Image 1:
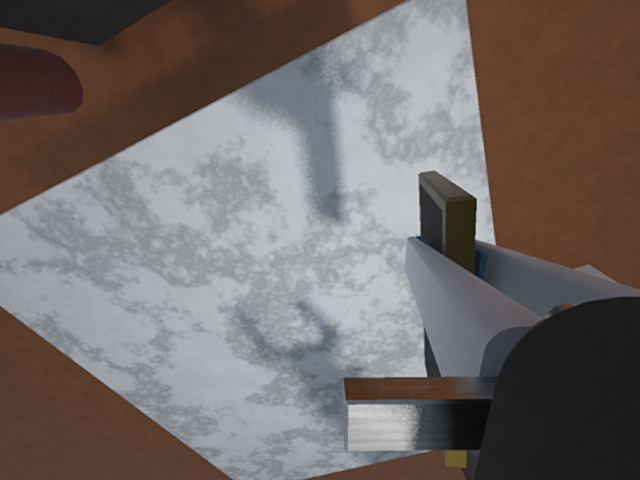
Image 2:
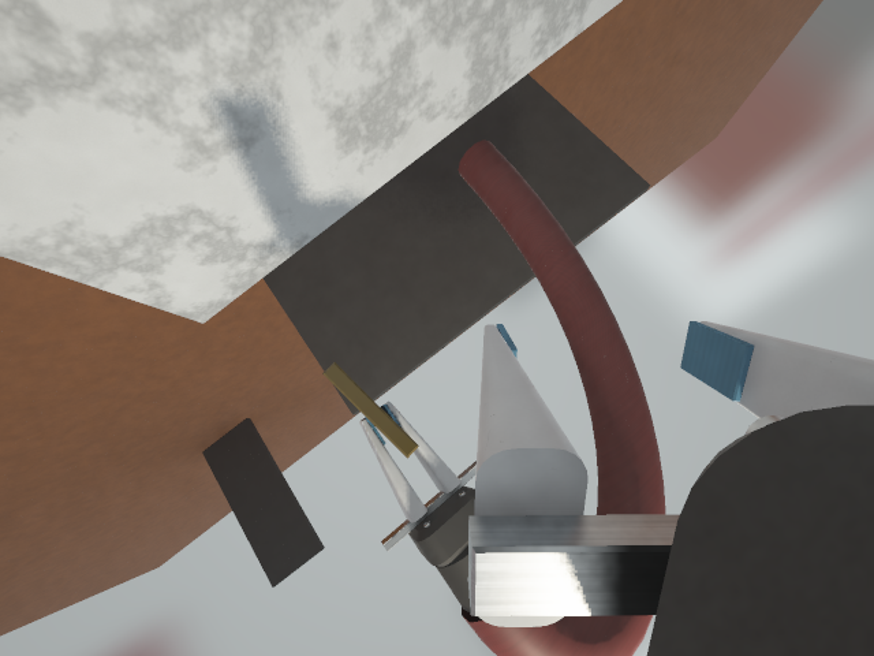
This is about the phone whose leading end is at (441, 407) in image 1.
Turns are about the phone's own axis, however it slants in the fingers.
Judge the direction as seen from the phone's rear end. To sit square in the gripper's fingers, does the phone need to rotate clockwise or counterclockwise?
counterclockwise
